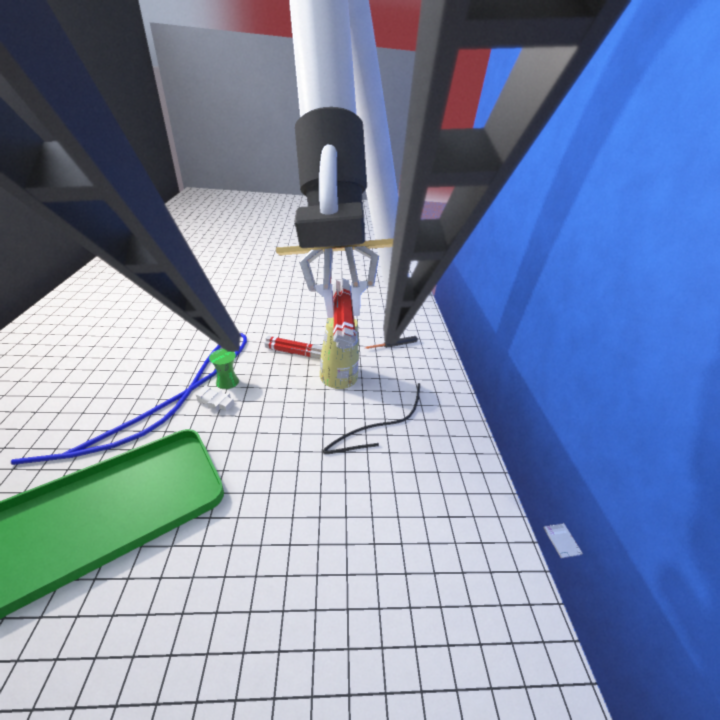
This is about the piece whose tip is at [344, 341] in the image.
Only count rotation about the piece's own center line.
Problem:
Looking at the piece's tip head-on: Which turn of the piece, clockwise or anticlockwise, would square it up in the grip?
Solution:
Anticlockwise
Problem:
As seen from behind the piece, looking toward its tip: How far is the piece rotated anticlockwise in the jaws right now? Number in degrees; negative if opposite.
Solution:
29
